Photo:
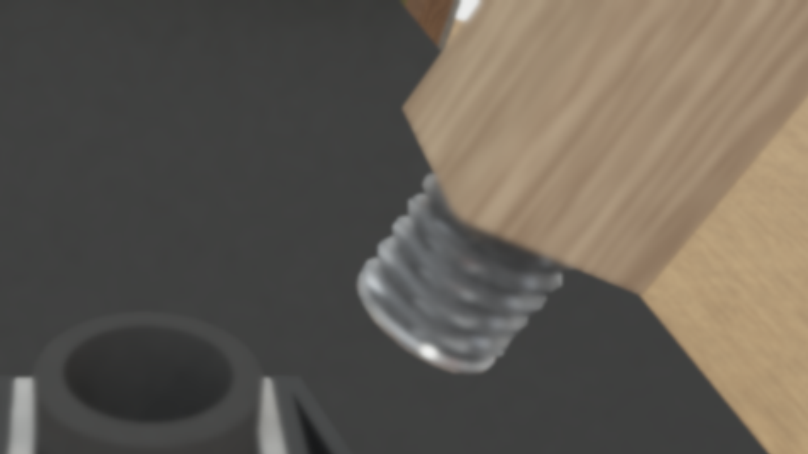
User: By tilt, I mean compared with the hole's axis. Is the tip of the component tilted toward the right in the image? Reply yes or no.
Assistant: no

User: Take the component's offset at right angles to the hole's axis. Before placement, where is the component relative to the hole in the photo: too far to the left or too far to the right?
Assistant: It's too far to the right.

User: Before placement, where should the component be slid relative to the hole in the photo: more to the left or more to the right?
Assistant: It should be slid more to the left.

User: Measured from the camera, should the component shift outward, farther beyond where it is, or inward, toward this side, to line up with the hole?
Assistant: Inward

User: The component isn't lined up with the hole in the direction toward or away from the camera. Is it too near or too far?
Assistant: Too far

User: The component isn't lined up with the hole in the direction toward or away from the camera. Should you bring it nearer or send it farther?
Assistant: Nearer
